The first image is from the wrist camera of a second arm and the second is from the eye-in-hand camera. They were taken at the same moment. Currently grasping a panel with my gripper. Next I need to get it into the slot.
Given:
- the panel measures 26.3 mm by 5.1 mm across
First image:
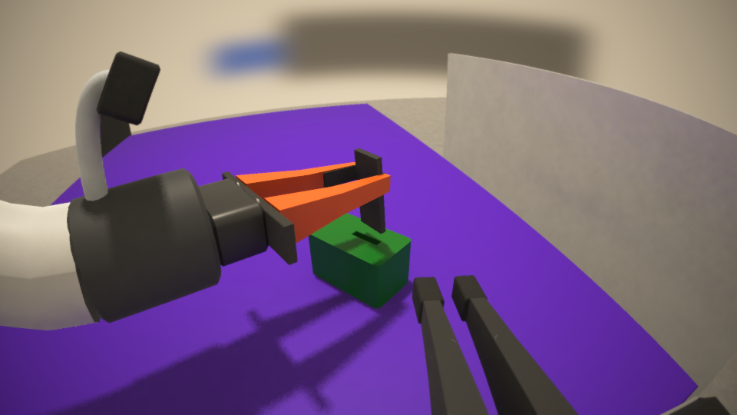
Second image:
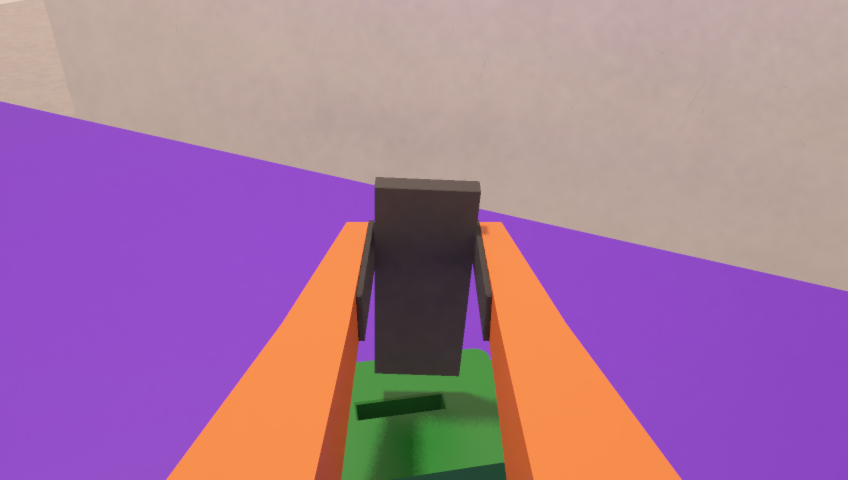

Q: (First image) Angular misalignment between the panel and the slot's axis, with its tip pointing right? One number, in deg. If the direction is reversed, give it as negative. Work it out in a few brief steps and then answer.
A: Tip at x=373, y=226
50 mm back along its center line: x=369, y=174
If it were straight, that would be at x=372, y=171
The difference has a component of 3.6 px left
At about 1.28 px/mm, that's 3.6 / 1.28 = 2.8 mm
Its rear end leans asin(2.8 / 50) = 3° that way, so its tip points right
=> 3
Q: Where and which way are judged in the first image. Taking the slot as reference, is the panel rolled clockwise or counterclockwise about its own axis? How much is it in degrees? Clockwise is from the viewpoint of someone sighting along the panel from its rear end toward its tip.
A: Clockwise, 11 deg
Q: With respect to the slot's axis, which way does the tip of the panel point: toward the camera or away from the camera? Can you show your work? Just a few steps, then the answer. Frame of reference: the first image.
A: Tip at x=373, y=226
50 mm back along its center line: x=369, y=174
If it were straight, that would be at x=372, y=171
The difference has a component of 2.1 px toward the camera
At about 0.49 px/mm, that's 2.1 / 0.49 = 4.3 mm
Its rear end leans asin(4.3 / 50) = 5° that way, so its tip points away from the camera
=> Away
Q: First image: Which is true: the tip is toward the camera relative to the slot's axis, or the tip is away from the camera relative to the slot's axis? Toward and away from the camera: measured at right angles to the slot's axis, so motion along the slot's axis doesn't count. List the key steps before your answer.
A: The first image: tip at x=373, y=226, slot at x=366, y=237
The second image: tip at x=416, y=369, slot at x=400, y=405
Let g be the gap along the axis, d the offset away from the first image's camera, and s the offset to the right in the first image
s ≈ 6.1 mm
In the first image it looks 9.3 mm out along the axis: 0.84 g + 0.54 d - 0.01 s = 9.3
In the second image it looks 5.0 mm across the axis (right is positive): -0.75 d + 0.67 s = 5.0
Solving: g = 11.9 mm, d = -1.2 mm
=> Toward
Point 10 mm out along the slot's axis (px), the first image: x=365, y=227
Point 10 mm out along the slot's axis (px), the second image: x=400, y=382
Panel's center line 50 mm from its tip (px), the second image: x=424, y=241
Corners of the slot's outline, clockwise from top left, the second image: x=355, y=403, x=441, y=392, x=446, y=407, x=358, y=419
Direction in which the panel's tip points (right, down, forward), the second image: [-0.05, 0.80, 0.60]
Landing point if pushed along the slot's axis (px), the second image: x=416, y=396
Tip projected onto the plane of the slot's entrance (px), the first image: x=373, y=238
